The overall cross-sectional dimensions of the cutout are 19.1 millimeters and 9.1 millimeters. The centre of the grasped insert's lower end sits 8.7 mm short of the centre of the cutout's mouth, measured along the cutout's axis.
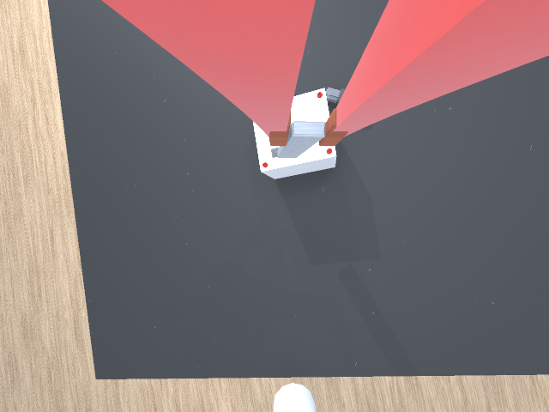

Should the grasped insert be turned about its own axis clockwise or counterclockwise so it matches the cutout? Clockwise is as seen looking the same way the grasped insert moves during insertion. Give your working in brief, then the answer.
Across its tip, its midline runs from [278, 153] to [295, 154]
Matched to the cutout, that would run from [278, 155] to [295, 152]
So it's rolled about 10° clockwise
So: Counterclockwise
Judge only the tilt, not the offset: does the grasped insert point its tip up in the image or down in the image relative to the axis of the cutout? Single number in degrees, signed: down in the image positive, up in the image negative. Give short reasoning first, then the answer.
Tip at [287, 153]
50 mm back along its center line: [295, 144]
If it were straight, that would be at [273, 137]
The difference has a component of 7.3 px down in the image
At about 1.44 px/mm, that's 7.3 / 1.44 = 5.1 mm
Its back end leans asin(5.1 / 50) = 6° that way, so its tip points up in the image
So: -6
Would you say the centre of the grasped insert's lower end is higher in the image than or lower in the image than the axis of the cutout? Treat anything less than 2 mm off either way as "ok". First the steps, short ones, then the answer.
Tip at [287, 153], cutout at [281, 151]
Gap along the axis ≈ 8.7 mm
Pushed straight in, it lands at [288, 156]
Its miss has a component of 5.1 px down in the image
Scale that way ≈ 1.05 px/mm
Offset = 5.1 / 1.05 = 4.9 mm
So: Lower
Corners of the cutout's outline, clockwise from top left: [270, 149], [289, 144], [291, 153], [272, 158]
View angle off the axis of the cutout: 18°
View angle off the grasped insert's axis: 10°
